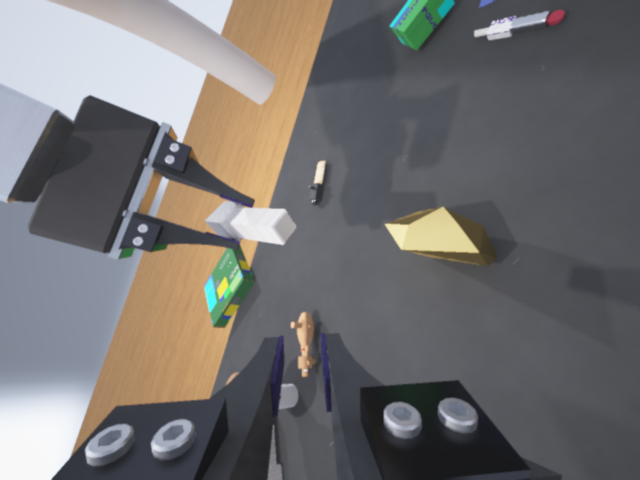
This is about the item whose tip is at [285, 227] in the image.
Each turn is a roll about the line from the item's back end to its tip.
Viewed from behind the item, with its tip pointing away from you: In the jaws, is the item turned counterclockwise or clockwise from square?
counterclockwise
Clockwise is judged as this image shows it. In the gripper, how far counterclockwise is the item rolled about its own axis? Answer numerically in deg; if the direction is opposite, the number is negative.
-28
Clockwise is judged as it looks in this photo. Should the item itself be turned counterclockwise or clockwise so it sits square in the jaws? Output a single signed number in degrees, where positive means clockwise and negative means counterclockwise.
-28
